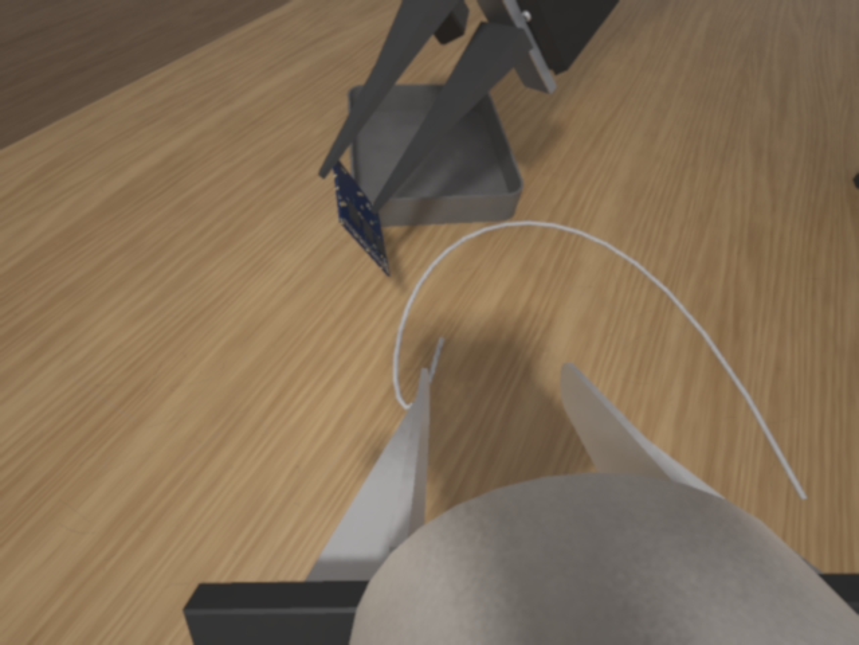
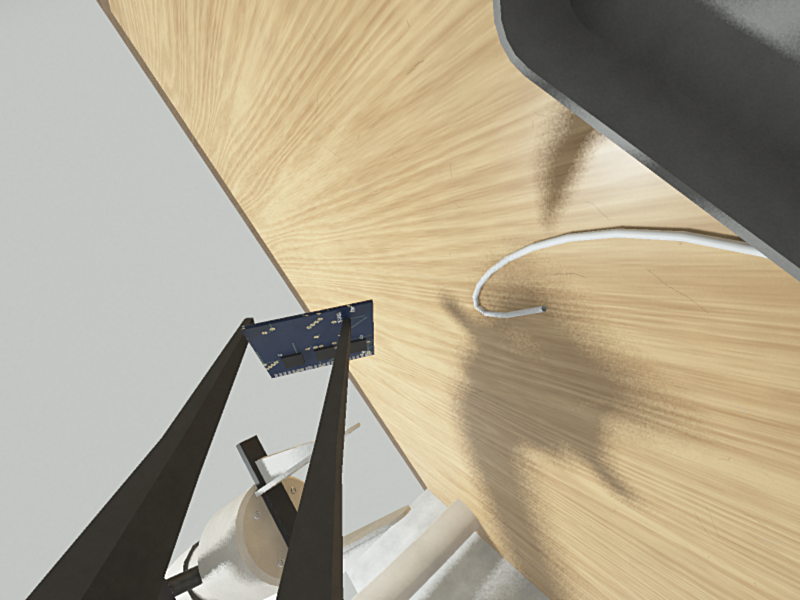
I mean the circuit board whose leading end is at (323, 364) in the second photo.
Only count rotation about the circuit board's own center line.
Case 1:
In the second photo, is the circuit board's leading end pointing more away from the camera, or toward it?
Away
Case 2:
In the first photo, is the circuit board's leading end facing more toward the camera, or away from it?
Toward
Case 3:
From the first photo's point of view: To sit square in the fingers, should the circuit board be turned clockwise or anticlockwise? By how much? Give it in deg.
Anticlockwise, 15°
